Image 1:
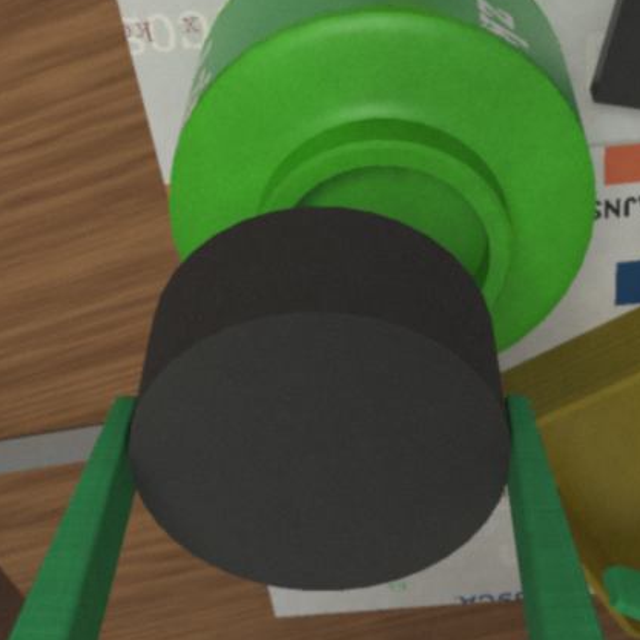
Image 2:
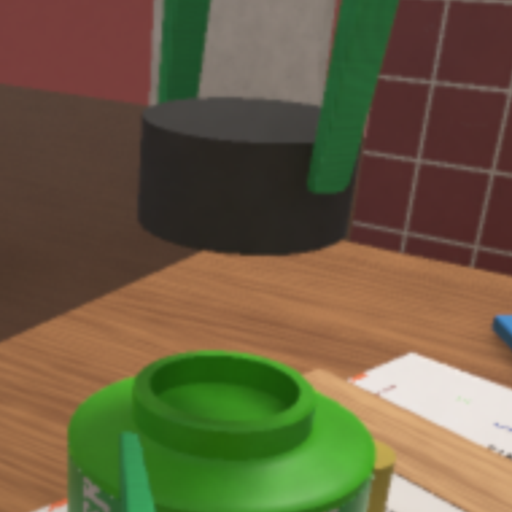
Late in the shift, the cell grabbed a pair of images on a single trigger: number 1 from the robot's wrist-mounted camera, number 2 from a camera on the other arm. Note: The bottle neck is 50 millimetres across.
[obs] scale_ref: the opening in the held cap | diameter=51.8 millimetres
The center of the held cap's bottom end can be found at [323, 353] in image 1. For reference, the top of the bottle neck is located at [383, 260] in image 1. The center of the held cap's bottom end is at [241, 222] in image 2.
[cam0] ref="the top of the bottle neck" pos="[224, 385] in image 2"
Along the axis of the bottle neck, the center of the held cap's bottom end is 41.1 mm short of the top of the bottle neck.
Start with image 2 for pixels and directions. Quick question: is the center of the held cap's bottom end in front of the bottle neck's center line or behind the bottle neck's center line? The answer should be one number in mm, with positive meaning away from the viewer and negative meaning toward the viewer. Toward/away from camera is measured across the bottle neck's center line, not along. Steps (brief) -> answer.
Image 2: leading end at [241, 222], bottle neck at [224, 385]
Image 1: leading end at [323, 353], bottle neck at [383, 260]
Let g be the gap along the axis, d the offset away from image 2's camera, and s the offset to the right in image 2
s ≈ 0.4 mm
In image 2 it looks 43.0 mm out along the axis: 0.91 g + 0.42 d = 43.0
In image 1 it looks 14.7 mm out along the axis: 0.55 g - 0.57 d - 0.61 s = 14.7
Solving: g = 41.1 mm, d = 13.4 mm
Answer: 13.4

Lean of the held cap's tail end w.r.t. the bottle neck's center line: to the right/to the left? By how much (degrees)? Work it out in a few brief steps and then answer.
Leading end at [241, 222]
20 mm back along its center line: [249, 144]
If it were straight, that would be at [248, 144]
The difference has a component of 0.8 px to the right
At about 3.99 px/mm, that's 0.8 / 3.99 = 0.2 mm
Its tail end leans asin(0.2 / 20) = 1° that way, so its leading end points to the left
Answer: 1° right
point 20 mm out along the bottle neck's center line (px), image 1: [383, 323]
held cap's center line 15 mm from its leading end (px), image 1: [322, 414]
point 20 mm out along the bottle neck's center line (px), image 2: [230, 316]
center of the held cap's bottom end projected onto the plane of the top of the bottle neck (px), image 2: [227, 365]
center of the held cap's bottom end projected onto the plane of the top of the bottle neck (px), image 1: [330, 217]

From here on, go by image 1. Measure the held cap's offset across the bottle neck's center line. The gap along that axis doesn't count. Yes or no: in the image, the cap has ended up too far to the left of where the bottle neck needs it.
Yes

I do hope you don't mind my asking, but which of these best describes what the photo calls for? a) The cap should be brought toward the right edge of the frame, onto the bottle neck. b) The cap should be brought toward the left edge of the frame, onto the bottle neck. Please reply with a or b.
a

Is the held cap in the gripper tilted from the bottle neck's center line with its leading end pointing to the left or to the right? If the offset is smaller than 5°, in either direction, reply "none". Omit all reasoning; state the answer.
none

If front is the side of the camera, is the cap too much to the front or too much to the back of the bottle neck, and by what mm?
Too much to the front, 9.2 mm.

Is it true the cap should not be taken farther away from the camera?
No
